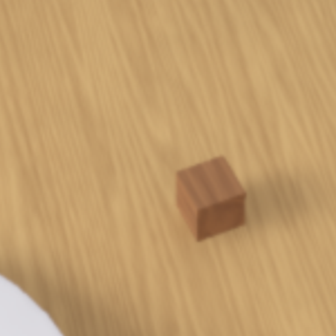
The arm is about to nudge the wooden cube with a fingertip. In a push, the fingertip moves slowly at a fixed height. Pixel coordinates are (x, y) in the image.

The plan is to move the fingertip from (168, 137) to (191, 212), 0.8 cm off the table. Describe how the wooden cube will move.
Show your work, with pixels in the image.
In the image, it goes mostly down.
The center of mass is at (210, 198). Projected to the push's height, it's at (210, 203).
The push's line passes left of the center of mass.
Pushing down, left of the center of mass, turns it counterclockwise.
Answer: It slides, and turns counterclockwise by about 50° (seen from above).
